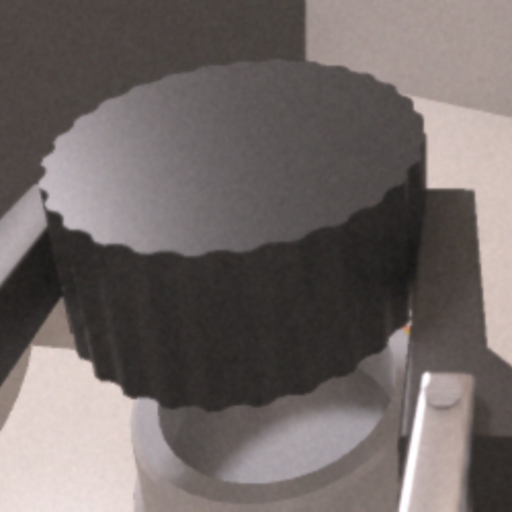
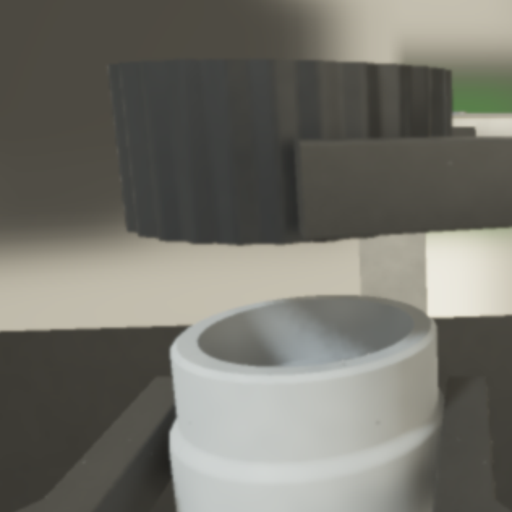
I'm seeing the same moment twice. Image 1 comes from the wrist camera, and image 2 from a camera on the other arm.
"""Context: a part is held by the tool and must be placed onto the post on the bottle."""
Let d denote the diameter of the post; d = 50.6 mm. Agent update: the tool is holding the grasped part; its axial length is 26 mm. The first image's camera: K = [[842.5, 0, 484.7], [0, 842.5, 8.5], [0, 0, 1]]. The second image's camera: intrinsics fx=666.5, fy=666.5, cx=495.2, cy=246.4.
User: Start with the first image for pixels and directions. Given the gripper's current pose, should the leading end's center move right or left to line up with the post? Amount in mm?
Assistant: right, 2.0 mm

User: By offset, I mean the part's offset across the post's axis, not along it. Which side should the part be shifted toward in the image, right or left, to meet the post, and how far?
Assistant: Right, 2.0 mm

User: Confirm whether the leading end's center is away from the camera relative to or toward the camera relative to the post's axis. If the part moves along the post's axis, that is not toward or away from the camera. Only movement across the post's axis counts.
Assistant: away

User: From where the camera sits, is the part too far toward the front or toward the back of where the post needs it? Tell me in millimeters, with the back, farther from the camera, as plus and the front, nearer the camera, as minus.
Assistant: +1.4 mm
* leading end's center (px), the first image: (257, 272)
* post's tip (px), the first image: (280, 380)
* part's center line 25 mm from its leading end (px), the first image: (244, 145)
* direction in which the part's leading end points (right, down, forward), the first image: [-0.02, 0.93, 0.37]
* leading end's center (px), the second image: (300, 214)
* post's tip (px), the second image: (309, 327)
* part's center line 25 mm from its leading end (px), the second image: (292, 78)
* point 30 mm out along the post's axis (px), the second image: (301, 178)
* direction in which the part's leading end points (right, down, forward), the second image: [0.00, 0.98, 0.20]
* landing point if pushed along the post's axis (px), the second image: (307, 331)
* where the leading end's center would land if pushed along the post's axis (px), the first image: (268, 377)
